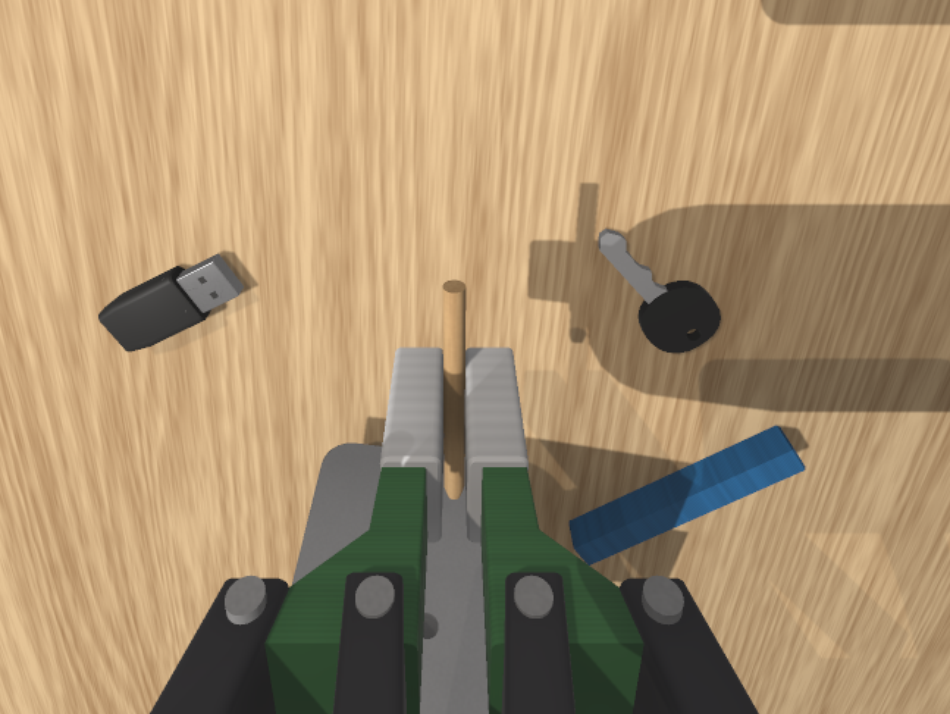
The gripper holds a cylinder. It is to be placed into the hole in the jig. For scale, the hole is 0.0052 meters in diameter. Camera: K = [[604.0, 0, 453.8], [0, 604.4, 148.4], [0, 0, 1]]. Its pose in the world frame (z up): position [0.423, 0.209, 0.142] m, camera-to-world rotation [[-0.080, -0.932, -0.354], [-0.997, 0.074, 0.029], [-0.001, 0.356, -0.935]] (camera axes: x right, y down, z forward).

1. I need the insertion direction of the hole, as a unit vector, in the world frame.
[-0.97, 0.24, 0.00]

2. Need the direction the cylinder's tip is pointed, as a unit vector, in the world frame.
[-1.00, 0.08, 0.01]

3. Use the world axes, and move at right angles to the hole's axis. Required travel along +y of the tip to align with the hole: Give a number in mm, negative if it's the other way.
-0.1

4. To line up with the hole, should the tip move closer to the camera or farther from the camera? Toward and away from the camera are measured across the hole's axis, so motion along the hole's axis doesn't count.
closer

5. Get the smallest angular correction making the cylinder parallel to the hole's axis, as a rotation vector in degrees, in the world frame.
[0, -1, -10]

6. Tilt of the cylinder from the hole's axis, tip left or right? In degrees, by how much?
right, 10°

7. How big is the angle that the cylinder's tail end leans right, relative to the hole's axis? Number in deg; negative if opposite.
-10

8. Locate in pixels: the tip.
(454, 494)

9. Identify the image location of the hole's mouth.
(426, 625)

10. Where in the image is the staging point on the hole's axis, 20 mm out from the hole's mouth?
(441, 563)

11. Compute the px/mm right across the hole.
4.7

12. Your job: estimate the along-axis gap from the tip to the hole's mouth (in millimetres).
36.9 mm

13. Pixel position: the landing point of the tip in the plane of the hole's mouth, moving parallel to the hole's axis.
(426, 614)

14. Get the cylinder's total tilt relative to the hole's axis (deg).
10°
